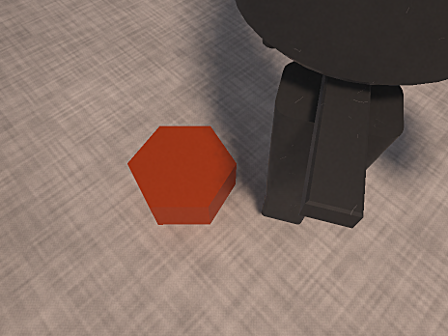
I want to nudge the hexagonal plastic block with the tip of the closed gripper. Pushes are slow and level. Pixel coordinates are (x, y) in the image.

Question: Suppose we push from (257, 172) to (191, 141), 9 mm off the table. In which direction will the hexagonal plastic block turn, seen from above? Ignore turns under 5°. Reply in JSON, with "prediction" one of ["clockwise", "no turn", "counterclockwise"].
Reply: {"prediction": "counterclockwise"}
